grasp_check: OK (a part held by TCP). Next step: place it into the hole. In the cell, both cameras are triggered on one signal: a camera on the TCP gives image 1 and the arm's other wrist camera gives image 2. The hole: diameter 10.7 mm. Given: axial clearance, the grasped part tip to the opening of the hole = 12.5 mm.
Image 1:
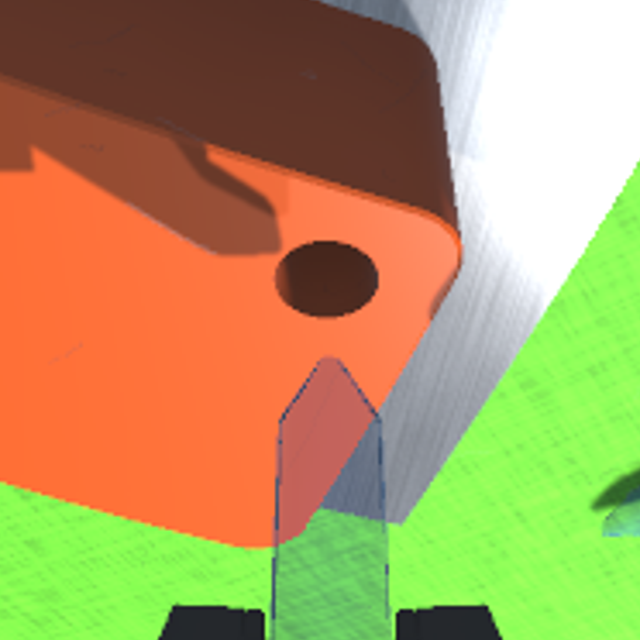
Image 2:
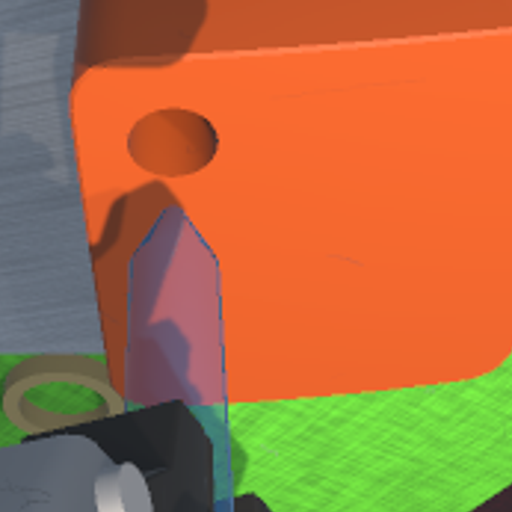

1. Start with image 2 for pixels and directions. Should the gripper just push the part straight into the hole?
Yes. It's lined up and straight, so slide it straight in.
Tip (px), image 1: (330, 364)
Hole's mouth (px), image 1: (326, 280)
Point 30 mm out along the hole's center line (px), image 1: (326, 505)
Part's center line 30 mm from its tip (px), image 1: (330, 623)
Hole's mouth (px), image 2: (172, 143)
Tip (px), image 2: (173, 213)
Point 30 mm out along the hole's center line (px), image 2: (176, 336)
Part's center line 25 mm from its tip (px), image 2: (176, 394)
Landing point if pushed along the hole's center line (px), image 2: (171, 141)
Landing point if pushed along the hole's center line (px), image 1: (330, 280)
